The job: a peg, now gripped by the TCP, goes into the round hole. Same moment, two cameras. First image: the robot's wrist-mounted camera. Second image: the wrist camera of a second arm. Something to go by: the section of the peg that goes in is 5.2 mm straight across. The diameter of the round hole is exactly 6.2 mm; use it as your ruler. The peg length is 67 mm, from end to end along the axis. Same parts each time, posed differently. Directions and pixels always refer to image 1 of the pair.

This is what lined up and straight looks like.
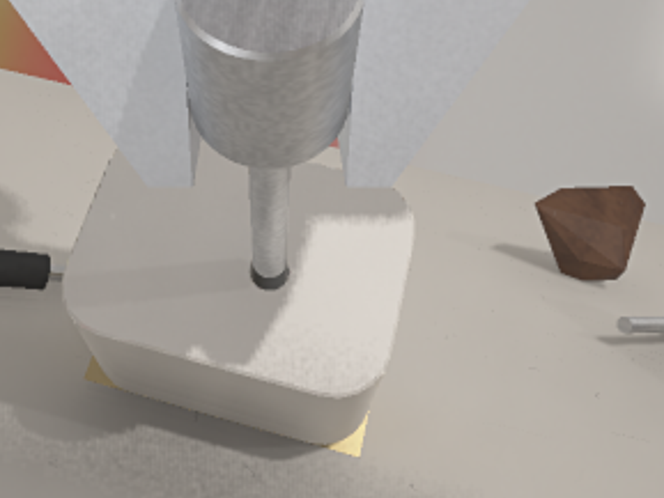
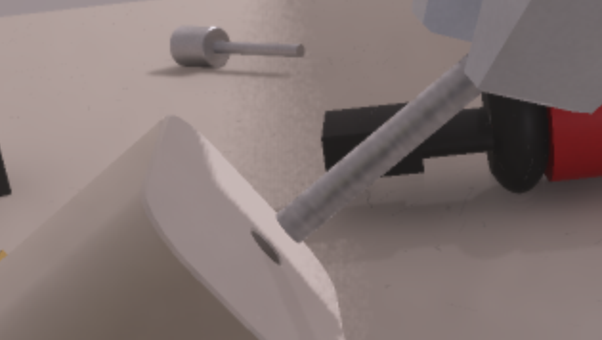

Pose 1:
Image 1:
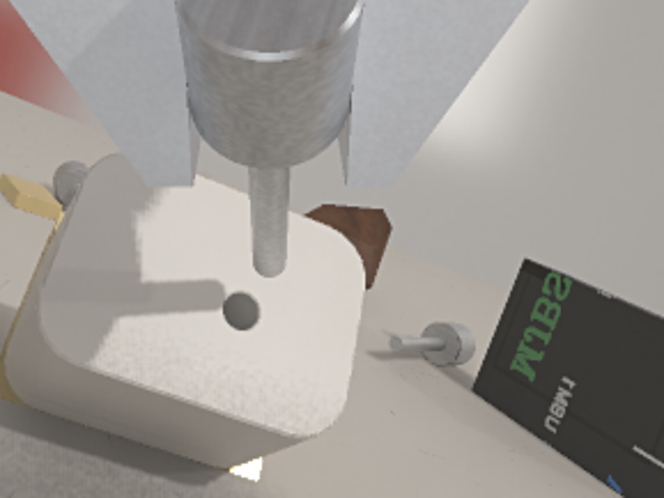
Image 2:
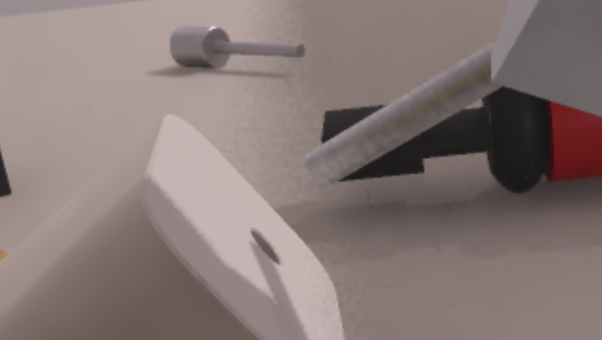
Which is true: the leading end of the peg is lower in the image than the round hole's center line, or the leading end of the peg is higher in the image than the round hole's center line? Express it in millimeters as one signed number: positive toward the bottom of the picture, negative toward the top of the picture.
-4.1

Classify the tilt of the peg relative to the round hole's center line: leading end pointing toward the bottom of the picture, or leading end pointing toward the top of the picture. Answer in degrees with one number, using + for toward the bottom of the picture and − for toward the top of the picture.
+2
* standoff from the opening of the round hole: 12.6 mm

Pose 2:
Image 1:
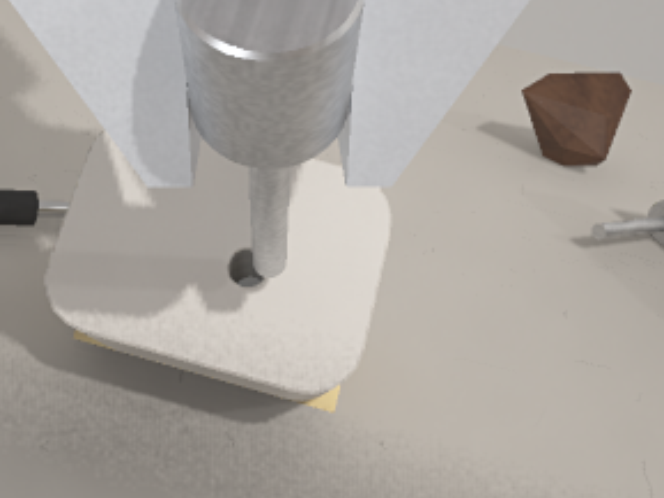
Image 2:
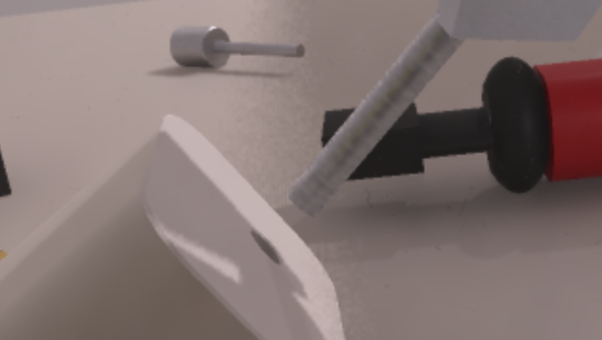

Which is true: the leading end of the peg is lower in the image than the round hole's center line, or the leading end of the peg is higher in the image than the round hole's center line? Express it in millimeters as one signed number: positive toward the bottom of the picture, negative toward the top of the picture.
+0.3

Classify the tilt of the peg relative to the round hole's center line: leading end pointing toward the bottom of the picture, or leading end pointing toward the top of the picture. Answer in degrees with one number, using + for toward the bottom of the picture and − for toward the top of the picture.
+11
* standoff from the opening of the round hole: 7.1 mm

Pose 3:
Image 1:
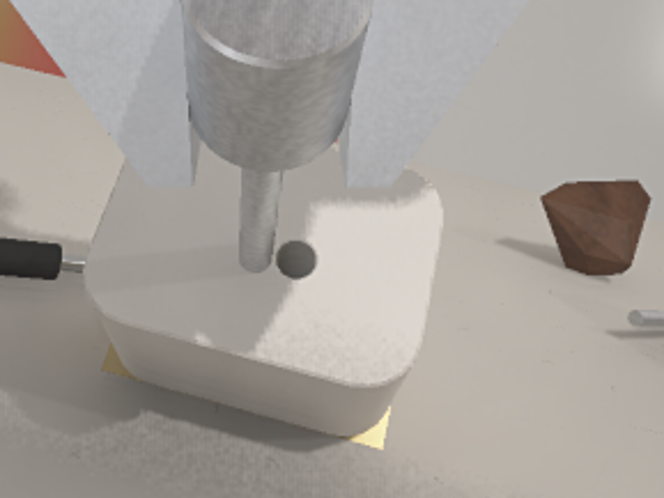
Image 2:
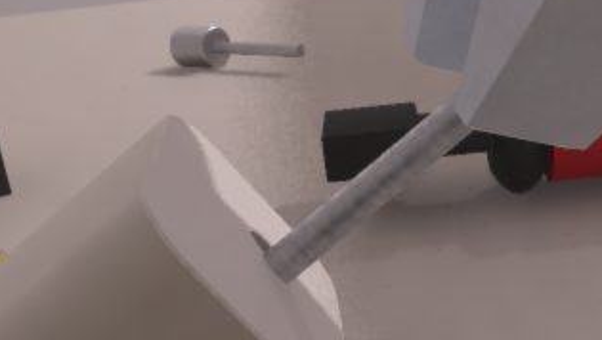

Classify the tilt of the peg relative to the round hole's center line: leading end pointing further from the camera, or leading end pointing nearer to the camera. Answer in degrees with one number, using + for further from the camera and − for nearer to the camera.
+1
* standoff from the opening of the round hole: 0.2 mm
